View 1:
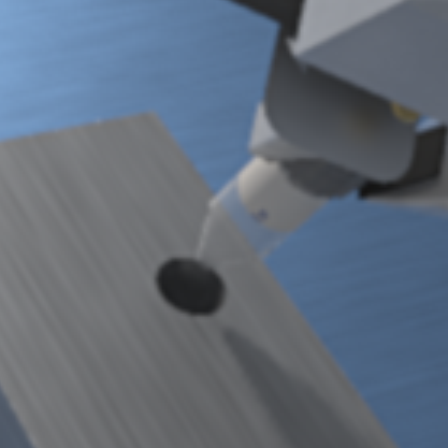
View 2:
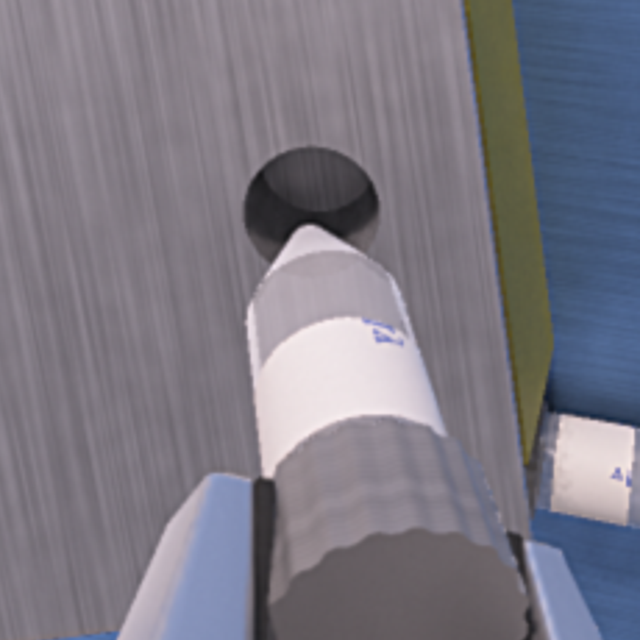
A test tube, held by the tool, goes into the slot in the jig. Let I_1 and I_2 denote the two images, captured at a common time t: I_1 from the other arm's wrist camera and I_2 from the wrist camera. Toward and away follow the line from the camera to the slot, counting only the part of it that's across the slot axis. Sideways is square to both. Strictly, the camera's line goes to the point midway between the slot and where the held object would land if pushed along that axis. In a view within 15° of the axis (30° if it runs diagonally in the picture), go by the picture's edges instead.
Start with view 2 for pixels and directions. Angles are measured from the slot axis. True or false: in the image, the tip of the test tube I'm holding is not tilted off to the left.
False
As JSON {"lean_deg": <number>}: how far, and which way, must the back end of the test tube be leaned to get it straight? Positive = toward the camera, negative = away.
{"lean_deg": 9.9}
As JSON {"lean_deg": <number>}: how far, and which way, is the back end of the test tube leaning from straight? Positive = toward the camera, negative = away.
{"lean_deg": -9.9}
